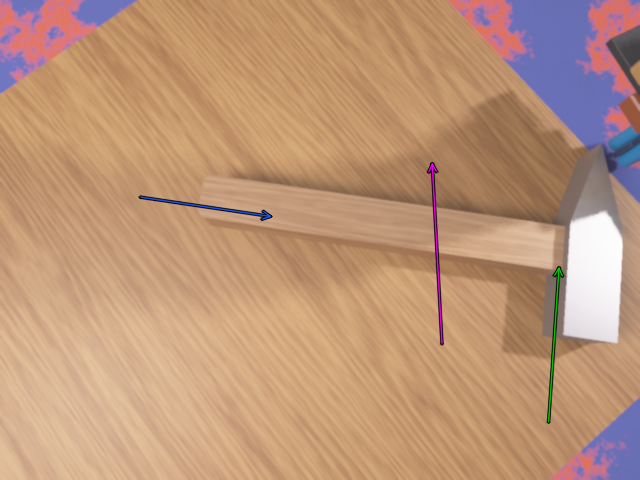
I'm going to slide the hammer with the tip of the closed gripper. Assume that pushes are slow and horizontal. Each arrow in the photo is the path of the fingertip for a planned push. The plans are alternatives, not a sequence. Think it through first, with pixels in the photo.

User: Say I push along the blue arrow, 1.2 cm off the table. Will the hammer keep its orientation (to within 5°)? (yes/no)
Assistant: Center of mass: [559, 256]
Path: [140, 197] to [270, 216]
Looking along the push, its line passes 0.1 cm right of the center of mass.
That leaves almost no lever to turn it.
Answer: yes

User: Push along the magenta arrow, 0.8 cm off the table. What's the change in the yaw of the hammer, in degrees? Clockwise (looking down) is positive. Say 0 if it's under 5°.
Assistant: Center of mass: [559, 256]
Path: [441, 343] to [432, 163]
Looking along the push, its line passes 6.6 cm left of the center of mass.
Pushing on the left turns it clockwise.
Answer: 37
